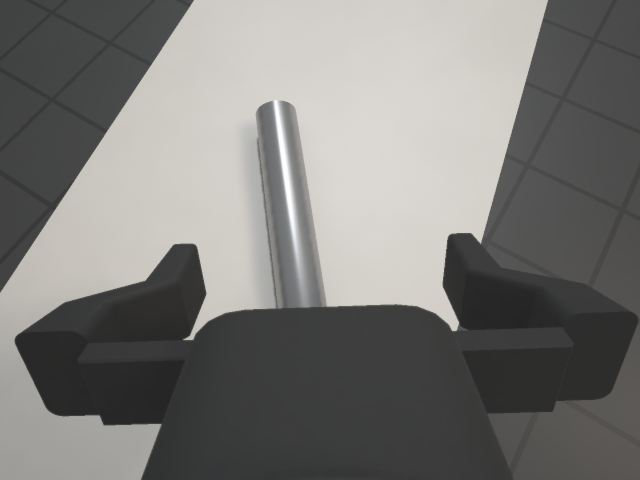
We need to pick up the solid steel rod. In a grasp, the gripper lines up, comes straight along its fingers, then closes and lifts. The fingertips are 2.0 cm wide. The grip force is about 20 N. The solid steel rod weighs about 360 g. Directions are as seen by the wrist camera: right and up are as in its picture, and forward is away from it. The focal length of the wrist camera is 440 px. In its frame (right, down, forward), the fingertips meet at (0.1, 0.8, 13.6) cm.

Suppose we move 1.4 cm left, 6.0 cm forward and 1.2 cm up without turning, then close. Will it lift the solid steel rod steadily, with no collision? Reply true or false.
false

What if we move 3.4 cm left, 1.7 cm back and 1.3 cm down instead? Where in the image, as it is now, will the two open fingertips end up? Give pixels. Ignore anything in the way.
(60, 323) and (337, 314)

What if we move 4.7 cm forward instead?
(232, 263) and (412, 256)

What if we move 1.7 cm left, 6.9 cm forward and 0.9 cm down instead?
(205, 280) and (366, 274)

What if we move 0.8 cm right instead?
(228, 271) and (471, 262)

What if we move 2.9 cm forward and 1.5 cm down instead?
(222, 306) and (422, 299)

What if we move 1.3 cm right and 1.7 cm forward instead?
(253, 267) and (469, 259)

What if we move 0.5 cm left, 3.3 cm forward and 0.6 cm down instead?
(211, 281) and (406, 274)
